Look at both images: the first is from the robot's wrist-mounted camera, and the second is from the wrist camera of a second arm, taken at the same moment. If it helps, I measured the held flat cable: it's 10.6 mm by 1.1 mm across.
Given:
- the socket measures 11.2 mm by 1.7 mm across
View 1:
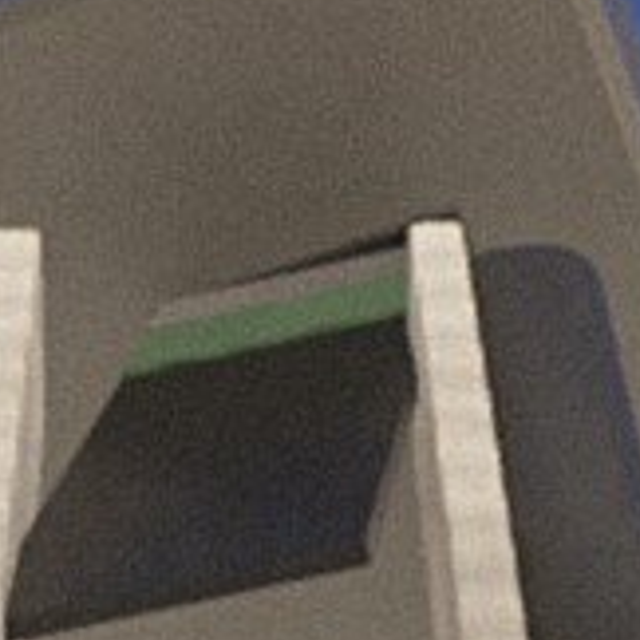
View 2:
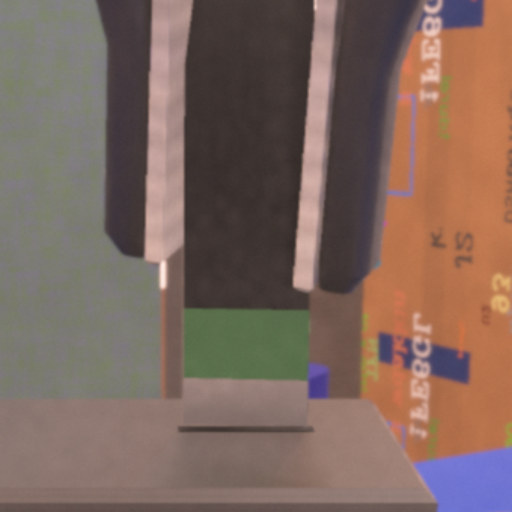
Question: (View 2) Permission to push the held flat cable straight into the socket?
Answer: Not yet. Twist the held flat cable 6.4° counterclockwise, as seen from its back end. Then push it straight in.

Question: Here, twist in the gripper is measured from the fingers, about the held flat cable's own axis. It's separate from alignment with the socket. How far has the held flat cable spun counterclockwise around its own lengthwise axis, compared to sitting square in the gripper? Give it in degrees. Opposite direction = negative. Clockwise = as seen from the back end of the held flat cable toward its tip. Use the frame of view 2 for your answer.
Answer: 13.7
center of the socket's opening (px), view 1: (313, 288)
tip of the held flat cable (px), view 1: (310, 285)
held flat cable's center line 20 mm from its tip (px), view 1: (242, 432)
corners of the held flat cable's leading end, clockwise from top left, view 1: (162, 303), (451, 236), (458, 267), (170, 333)
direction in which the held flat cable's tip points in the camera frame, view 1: [0.11, -0.07, 0.99]
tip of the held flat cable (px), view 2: (245, 423)
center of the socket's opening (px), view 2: (245, 429)
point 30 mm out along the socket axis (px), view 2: (249, 73)
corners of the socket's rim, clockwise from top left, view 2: (180, 427), (309, 427), (311, 431), (180, 431)
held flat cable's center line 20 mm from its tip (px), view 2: (247, 190)
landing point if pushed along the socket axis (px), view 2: (245, 428)
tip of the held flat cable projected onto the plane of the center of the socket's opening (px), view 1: (311, 282)
